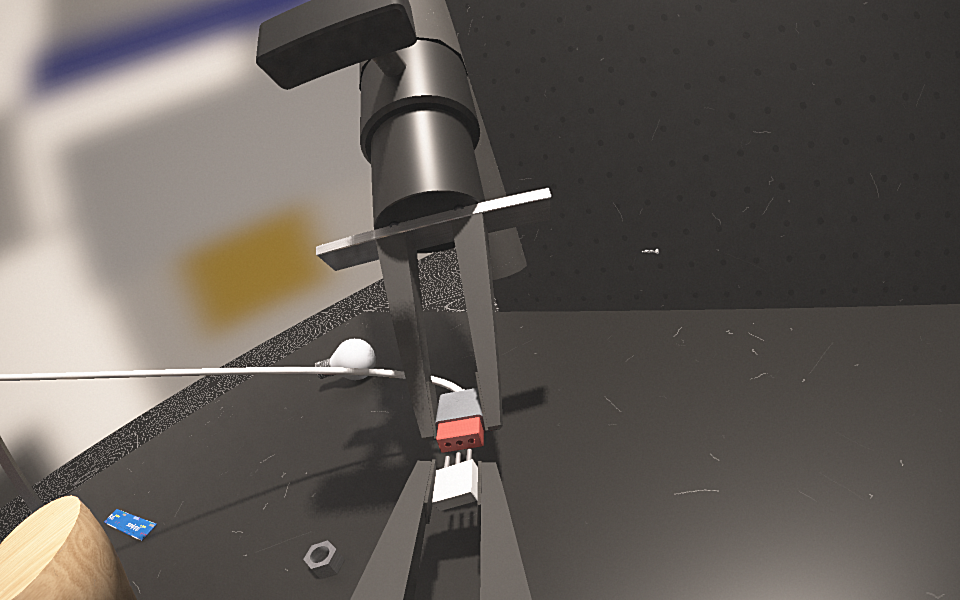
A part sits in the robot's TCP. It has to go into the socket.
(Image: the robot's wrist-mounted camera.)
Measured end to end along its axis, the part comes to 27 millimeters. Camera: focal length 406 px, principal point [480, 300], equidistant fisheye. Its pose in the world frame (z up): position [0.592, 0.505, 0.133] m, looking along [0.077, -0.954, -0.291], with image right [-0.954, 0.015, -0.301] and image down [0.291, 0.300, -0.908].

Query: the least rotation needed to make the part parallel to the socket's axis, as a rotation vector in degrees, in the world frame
[0, 0, 0]
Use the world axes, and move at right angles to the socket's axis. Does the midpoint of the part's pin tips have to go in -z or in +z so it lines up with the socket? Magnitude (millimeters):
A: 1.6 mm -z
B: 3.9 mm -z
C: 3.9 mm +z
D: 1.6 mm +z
C
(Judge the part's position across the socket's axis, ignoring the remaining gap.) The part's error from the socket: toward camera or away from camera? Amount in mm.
Away from camera, 4.3 mm.
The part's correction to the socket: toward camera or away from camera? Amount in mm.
Toward camera, 4.3 mm.
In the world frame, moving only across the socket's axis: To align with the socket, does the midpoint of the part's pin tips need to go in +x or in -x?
-x
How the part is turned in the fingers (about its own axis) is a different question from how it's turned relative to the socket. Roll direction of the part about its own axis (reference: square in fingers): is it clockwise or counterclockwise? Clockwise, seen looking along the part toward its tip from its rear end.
counterclockwise
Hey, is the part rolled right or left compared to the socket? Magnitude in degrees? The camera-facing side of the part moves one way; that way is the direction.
12° left
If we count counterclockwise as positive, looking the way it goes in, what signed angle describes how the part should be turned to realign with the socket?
-12°
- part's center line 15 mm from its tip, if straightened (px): [456, 479]
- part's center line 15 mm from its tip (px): [456, 479]
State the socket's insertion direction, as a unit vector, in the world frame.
[-0.04, -1.00, 0.04]
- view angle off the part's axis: 42°
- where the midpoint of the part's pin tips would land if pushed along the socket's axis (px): [458, 450]
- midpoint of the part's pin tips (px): [458, 454]
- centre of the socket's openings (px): [459, 443]
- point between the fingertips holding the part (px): [457, 470]
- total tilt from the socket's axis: 0°
